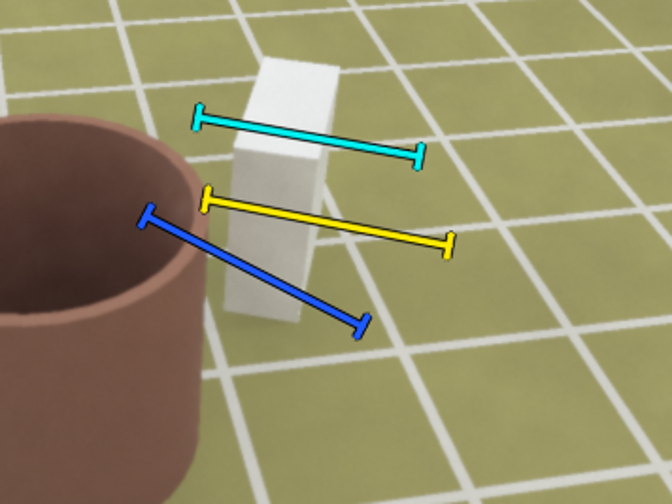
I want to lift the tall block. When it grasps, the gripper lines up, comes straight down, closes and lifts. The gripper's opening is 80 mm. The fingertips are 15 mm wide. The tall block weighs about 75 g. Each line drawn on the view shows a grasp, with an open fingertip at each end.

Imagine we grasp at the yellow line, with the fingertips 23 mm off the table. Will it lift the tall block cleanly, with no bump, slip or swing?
Yes.
